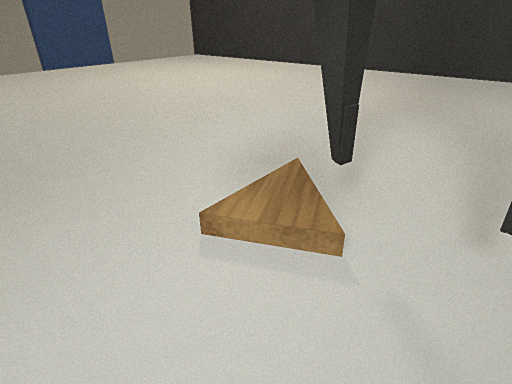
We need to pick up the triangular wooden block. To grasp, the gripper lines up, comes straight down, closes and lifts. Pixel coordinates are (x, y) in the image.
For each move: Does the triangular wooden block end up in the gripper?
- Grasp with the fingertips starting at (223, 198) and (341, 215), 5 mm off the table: Yes
